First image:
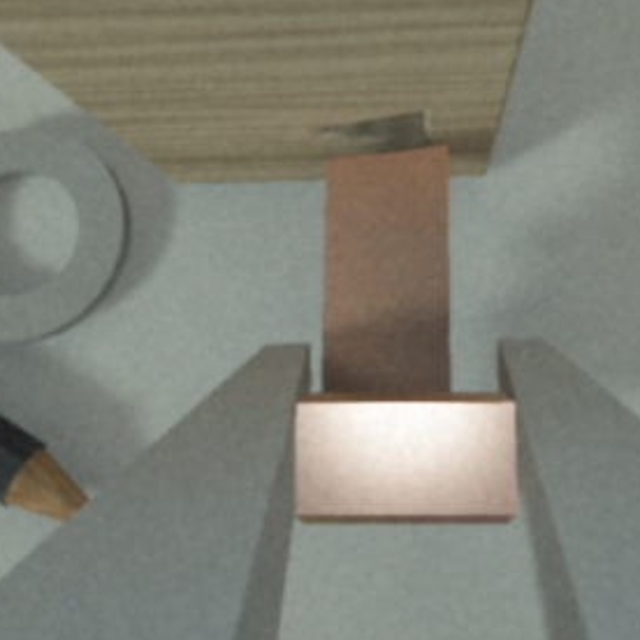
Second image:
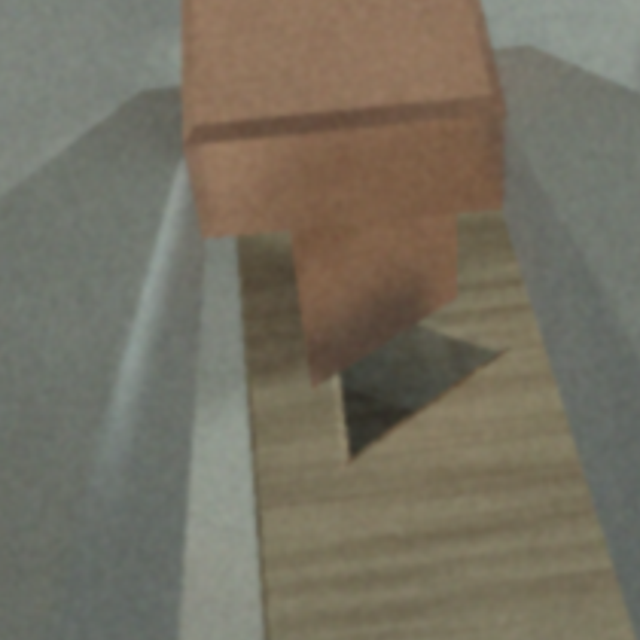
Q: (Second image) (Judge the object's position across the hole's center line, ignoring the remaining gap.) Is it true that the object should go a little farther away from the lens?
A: No
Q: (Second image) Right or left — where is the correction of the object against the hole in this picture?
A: Right
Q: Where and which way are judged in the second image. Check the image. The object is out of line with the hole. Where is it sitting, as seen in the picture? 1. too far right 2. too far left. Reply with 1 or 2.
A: 2
